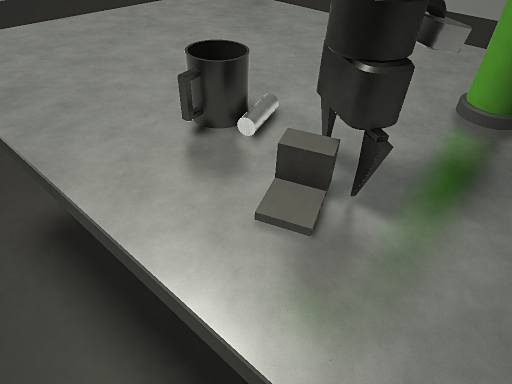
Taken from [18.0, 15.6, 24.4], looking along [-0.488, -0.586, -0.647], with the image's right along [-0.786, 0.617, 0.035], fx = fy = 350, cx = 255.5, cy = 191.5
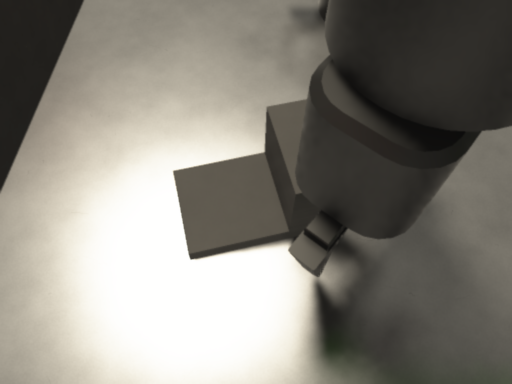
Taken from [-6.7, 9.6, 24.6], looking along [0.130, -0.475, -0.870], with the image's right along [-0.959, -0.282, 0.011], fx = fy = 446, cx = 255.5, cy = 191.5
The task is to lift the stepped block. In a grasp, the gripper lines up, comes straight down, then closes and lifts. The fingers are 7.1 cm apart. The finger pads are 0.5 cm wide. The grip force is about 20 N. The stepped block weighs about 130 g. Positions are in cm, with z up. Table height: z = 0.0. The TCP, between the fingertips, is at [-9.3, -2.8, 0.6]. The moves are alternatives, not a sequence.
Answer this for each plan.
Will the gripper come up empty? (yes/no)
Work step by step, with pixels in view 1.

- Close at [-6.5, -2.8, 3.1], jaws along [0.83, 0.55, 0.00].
Open fingertips: [317, 185] and [329, 148]
Their height above the table: 3.1 cm
Way in: clear.
The fingers overlap it by 2.4 cm from their tips.
Width at the pads: 3.3 cm
Once gripped, the pads press on it head-on.
Weight: about 130 g
Center of mass: [302, 173], 2.3 cm horizontally from the middle of where it's gripped
The pads can hold that.
Answer: no

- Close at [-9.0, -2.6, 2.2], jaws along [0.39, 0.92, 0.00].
Open fingertips: [326, 148] and [355, 185]
Their height above the table: 2.2 cm
Way in: clear.
Between the pads: nothing. They close 0.3 cm to the side of it.
Answer: yes

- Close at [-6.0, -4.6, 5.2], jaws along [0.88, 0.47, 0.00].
Open fingertips: [300, 160] and [320, 127]
Their height above the table: 5.2 cm
Way in: clear.
The fingers overlap it by 0.3 cm from their tips.
Width at the pads: 3.3 cm
Once gripped, the pads press on it head-on.
Weight: about 130 g
Center of mass: [302, 173], 1.1 cm horizontally from the middle of where it's gripped
The pads can hold that.
Answer: no
